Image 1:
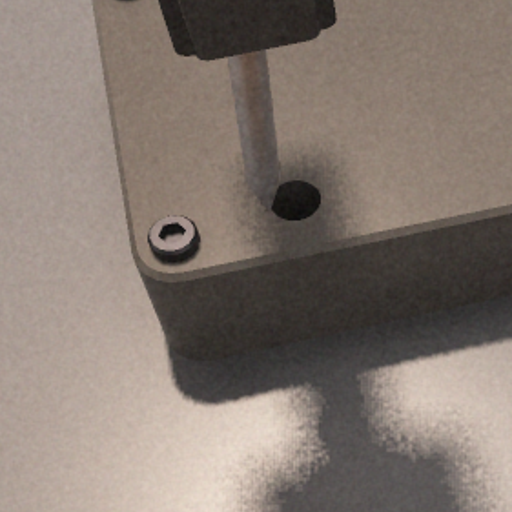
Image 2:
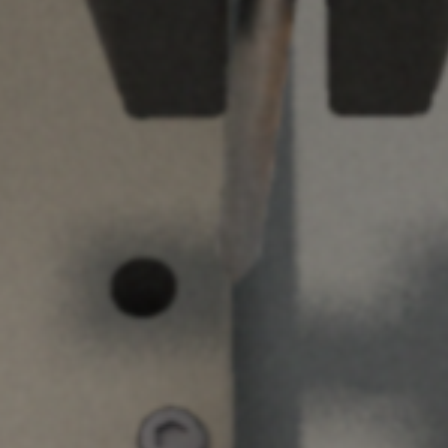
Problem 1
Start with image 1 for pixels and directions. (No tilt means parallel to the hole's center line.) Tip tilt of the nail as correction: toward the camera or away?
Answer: As correction, the tip should be tilted 3° toward the camera.
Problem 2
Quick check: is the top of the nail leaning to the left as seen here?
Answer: No.
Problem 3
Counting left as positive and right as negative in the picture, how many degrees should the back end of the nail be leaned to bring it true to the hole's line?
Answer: 3°
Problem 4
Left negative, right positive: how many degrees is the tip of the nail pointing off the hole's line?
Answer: -3°
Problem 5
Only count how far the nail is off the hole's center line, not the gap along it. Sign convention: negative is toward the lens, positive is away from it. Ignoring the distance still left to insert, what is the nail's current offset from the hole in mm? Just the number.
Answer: -8.6
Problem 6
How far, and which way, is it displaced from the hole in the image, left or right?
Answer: 3.4 mm left
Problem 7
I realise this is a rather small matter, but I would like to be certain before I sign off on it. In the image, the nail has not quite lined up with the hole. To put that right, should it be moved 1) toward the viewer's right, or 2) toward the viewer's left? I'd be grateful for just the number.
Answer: 1
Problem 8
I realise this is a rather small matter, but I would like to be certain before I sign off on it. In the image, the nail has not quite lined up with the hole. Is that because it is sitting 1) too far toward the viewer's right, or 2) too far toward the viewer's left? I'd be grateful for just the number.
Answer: 2
